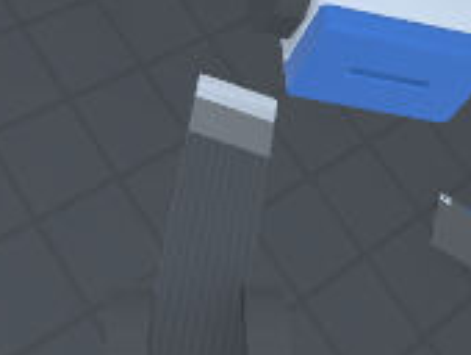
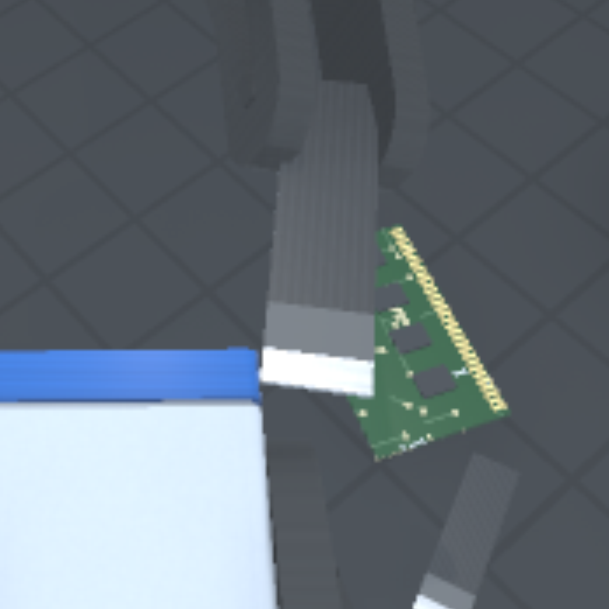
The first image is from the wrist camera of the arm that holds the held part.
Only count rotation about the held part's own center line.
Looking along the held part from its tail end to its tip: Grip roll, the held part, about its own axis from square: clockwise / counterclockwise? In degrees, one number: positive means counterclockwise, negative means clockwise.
-19
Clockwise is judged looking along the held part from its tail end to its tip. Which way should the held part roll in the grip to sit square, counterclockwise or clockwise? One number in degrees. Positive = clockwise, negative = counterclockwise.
-19
